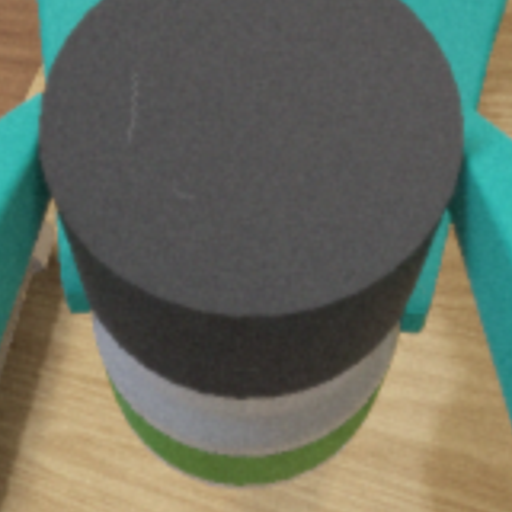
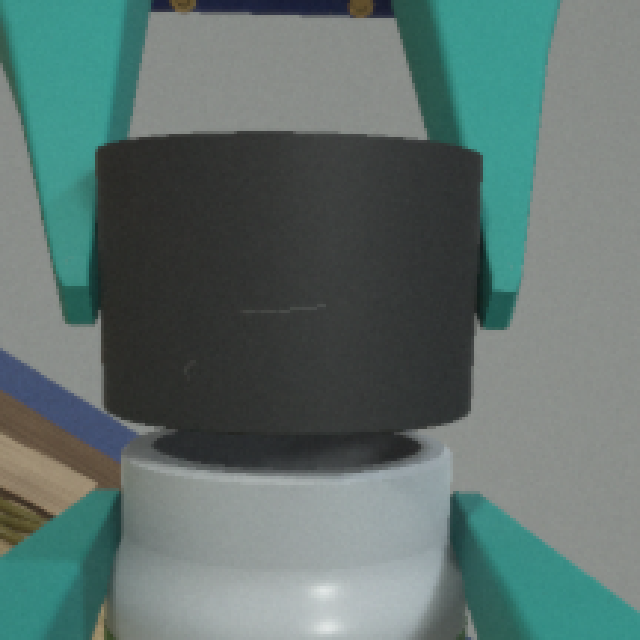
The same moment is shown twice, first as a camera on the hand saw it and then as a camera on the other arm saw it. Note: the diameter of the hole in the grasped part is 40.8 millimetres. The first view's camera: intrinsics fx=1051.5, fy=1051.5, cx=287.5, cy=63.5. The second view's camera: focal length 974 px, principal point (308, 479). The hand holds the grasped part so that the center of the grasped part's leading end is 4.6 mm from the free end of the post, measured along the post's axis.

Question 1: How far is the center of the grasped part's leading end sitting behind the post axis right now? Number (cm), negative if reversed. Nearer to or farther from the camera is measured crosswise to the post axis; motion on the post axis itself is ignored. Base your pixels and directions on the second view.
0.0
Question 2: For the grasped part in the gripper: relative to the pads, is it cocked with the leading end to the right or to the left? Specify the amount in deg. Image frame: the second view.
0.0°
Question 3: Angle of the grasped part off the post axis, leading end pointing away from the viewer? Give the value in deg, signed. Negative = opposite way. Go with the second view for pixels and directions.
0.0
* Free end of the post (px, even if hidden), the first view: (249, 238)
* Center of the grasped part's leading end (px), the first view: (250, 224)
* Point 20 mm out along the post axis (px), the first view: (251, 169)
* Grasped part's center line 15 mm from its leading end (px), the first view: (251, 170)
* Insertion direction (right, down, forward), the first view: [-0.04, 0.54, 0.84]
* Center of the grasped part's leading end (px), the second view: (287, 405)
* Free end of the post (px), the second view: (287, 442)
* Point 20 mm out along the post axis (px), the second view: (288, 276)
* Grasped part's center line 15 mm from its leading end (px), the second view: (288, 280)
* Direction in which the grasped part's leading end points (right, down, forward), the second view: [-0.01, 0.98, 0.21]
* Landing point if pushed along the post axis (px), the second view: (287, 442)
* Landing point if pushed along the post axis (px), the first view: (249, 238)
